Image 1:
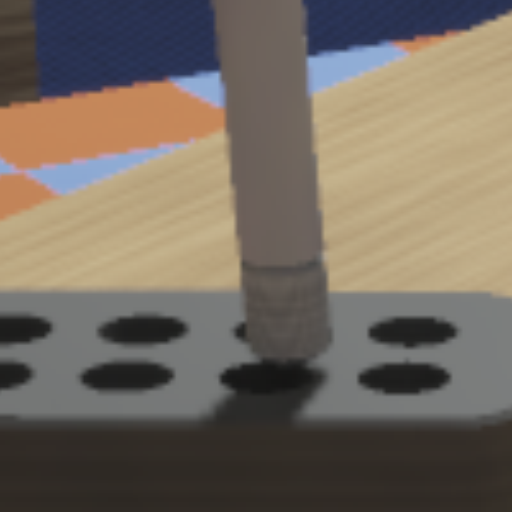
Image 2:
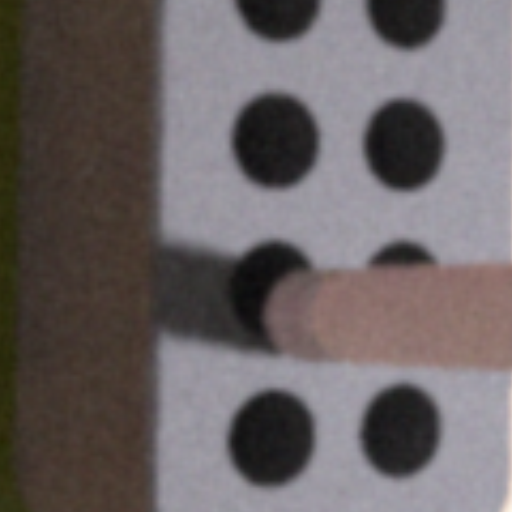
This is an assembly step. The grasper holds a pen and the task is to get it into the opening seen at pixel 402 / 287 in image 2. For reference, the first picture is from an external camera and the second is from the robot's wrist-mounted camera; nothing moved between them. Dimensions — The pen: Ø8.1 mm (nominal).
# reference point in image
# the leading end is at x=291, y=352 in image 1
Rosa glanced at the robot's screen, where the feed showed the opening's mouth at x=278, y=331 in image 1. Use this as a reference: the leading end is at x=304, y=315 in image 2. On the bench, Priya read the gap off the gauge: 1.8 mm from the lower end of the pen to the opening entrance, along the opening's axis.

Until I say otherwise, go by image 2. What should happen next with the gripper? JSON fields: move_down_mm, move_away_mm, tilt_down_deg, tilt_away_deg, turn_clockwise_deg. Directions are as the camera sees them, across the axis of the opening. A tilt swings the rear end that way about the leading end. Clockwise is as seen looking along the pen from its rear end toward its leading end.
{"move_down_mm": -3.2, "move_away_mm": 10.8, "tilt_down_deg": 2, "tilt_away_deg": 4, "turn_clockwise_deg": 0}

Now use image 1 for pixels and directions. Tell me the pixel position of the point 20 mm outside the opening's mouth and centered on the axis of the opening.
x=269, y=132

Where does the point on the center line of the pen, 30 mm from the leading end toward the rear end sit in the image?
x=262, y=50

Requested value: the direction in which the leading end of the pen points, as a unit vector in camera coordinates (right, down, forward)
[0.03, 0.86, 0.50]

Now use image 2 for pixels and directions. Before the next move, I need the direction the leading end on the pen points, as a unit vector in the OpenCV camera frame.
[-0.53, 0.07, 0.85]

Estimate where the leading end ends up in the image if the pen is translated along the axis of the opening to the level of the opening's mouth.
x=295, y=314

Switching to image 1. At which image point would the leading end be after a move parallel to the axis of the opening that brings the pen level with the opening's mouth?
x=291, y=369

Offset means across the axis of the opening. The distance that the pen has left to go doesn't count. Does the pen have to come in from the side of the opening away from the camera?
No

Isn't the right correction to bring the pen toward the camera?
No

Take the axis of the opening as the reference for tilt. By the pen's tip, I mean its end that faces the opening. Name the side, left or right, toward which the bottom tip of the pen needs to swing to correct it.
left

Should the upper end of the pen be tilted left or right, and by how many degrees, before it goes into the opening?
Right, 3 degrees

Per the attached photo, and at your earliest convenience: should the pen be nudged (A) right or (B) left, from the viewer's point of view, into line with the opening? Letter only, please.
B
